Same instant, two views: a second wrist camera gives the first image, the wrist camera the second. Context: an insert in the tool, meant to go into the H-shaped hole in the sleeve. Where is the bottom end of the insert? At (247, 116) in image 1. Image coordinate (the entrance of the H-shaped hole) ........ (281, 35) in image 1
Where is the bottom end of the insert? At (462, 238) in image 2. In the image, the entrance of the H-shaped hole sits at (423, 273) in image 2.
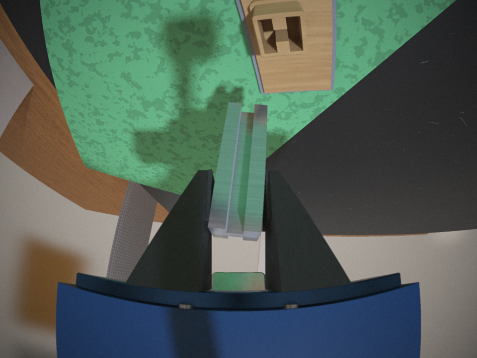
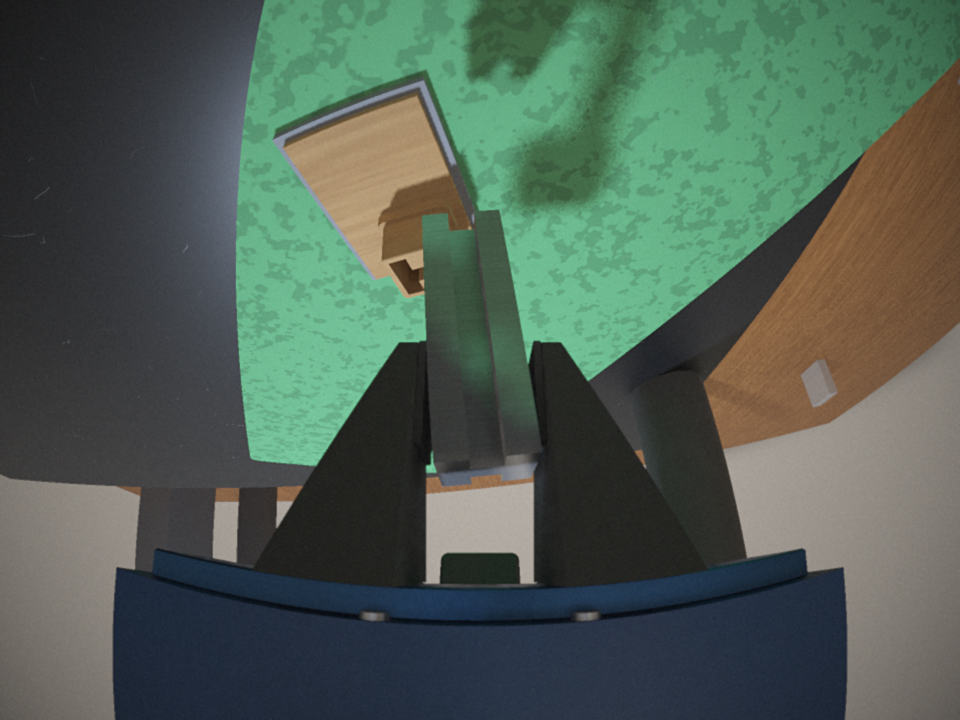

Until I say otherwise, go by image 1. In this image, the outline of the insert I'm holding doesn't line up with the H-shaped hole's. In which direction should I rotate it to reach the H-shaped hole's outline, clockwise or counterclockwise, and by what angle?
Counterclockwise, 14°.

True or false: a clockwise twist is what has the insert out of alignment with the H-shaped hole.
True

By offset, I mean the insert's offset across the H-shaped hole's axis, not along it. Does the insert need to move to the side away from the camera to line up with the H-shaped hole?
No

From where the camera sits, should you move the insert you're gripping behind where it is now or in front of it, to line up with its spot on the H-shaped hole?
In front

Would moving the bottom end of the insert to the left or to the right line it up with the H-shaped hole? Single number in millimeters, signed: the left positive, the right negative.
-15.2

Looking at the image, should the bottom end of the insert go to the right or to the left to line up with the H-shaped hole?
Right
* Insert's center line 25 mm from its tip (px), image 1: (243, 156)
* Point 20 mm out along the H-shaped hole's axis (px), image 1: (283, 56)
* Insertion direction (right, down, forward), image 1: [0.10, -0.89, 0.44]
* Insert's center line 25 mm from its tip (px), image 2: (470, 316)
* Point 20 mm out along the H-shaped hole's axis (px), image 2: (425, 319)
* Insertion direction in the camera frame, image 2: [-0.10, -0.87, 0.48]
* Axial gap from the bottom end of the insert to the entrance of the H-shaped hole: 21.2 mm
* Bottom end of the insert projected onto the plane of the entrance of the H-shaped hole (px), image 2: (456, 188)
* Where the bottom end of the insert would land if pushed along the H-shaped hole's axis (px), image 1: (250, 90)

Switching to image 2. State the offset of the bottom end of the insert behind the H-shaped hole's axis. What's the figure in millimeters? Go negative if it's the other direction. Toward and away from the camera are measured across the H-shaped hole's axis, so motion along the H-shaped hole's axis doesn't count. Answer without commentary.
-37.8
